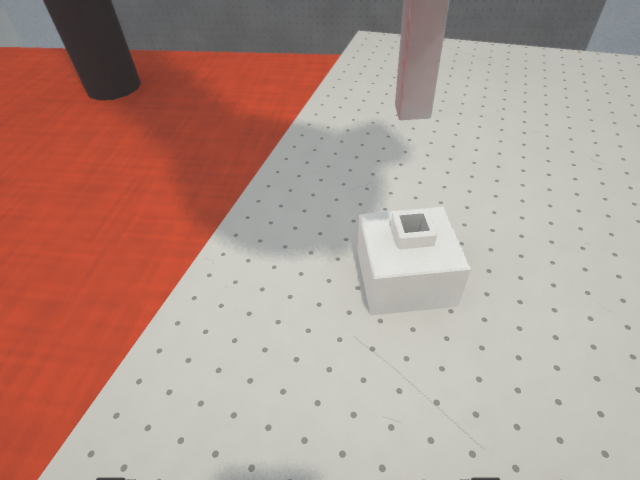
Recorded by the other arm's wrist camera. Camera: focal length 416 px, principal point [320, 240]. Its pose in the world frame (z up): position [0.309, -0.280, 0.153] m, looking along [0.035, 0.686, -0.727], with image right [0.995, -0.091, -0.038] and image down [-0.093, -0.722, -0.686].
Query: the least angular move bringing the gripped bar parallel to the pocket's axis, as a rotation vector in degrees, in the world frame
[-1, 1, 0]

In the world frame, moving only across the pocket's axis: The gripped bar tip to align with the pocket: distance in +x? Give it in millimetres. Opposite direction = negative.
7

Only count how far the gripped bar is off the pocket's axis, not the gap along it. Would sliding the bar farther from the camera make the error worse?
No

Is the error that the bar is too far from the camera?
No

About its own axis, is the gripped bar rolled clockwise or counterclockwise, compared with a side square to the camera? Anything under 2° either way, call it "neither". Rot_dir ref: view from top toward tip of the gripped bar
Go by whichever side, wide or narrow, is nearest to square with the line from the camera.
Counterclockwise

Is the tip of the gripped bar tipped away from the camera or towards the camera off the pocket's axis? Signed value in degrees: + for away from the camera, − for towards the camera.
1

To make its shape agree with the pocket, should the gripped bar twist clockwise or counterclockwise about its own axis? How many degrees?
Counterclockwise, 4°

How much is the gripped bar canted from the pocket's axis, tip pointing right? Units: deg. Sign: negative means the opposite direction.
1

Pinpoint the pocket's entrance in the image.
[414, 222]

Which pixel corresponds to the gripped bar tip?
[412, 110]

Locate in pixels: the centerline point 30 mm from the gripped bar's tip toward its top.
[424, 8]

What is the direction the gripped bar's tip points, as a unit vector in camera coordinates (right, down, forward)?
[0.06, 0.68, 0.73]

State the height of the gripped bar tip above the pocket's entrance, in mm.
52 mm

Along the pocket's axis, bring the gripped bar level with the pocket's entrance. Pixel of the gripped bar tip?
[396, 226]
